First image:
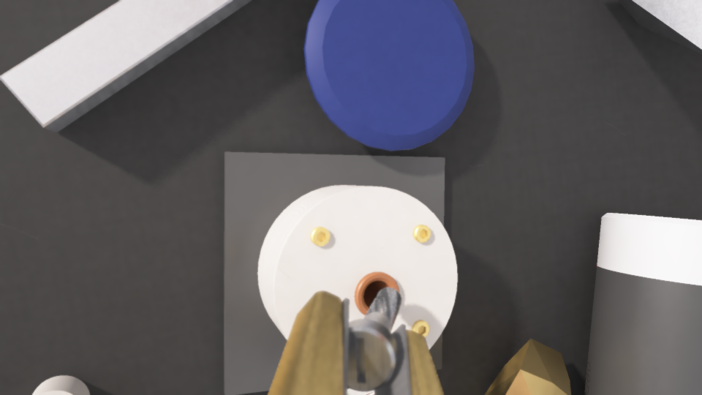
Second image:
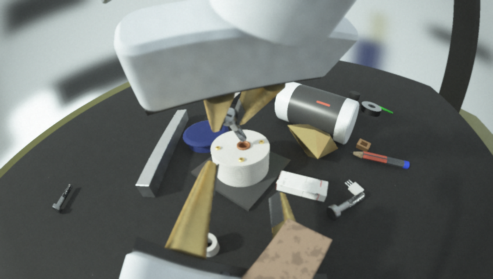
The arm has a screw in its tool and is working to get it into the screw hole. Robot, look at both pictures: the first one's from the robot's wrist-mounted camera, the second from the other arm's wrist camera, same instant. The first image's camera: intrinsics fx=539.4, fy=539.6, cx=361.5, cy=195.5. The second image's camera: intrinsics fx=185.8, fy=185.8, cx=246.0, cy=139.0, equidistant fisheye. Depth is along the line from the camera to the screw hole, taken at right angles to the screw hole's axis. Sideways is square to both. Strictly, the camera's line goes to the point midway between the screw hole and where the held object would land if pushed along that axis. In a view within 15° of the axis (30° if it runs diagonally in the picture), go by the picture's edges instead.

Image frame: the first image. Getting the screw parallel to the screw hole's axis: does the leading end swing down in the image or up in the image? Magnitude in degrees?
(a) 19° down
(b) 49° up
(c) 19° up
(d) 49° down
a
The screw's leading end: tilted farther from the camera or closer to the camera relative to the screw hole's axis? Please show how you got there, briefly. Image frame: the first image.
Leading end at [389, 299]
30 mm back along its center line: [372, 335]
If it were straight, that would be at [435, 324]
The difference has a component of 43.0 px closer to the camera
At about 3.56 px/mm, that's 43.0 / 3.56 = 12.1 mm
Its rear end leans asin(12.1 / 30) = 24° that way, so its leading end points farther from the camera
=> Farther
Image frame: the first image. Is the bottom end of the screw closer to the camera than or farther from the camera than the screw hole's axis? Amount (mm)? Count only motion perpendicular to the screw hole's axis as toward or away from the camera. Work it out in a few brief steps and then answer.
The first image: leading end at [389, 299], screw hole at [378, 296]
The second image: leading end at [243, 138], screw hole at [243, 144]
Let g be the gap along the axis, d the offset away from the first image's camera, and s the offset downward in the first image
s ≈ -0.7 mm
In the first image it looks 3.2 mm out along the axis: 0.42 g + 0.91 d = 3.2
In the second image it looks 6.1 mm out along the axis: 0.8 g + 0.2 d - 0.57 s = 6.1
Solving: g = 7.1 mm, d = 0.3 mm
=> Farther, 0.3 mm
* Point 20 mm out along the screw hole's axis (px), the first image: [405, 310]
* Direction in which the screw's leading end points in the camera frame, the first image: [0.19, -0.11, 0.98]
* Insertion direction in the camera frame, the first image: [-0.34, -0.03, 0.94]
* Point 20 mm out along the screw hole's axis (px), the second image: [242, 128]
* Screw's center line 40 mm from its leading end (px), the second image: [229, 118]
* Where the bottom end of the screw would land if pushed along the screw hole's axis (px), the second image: [243, 143]
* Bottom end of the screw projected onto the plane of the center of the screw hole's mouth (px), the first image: [380, 294]
